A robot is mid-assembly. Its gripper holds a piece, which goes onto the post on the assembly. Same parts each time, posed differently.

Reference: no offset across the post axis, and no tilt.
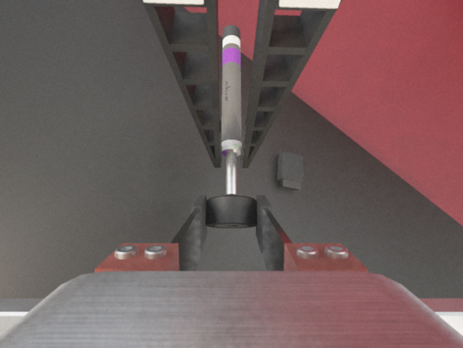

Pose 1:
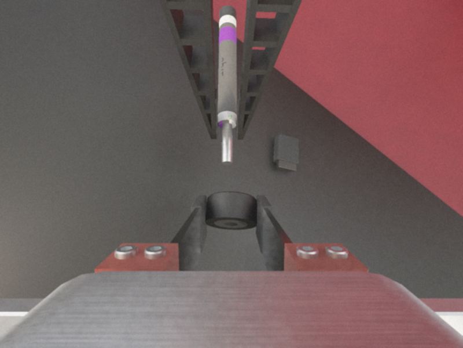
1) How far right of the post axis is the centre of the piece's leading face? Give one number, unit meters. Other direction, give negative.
0.0033
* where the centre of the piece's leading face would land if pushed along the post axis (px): x=232, y=162
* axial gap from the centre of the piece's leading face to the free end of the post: 0.0250 m

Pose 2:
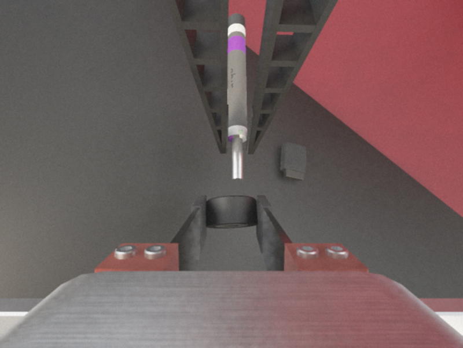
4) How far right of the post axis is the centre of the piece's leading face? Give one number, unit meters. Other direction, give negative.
-0.0043
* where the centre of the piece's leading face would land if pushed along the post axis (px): x=230, y=179
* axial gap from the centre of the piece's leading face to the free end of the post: 0.0136 m
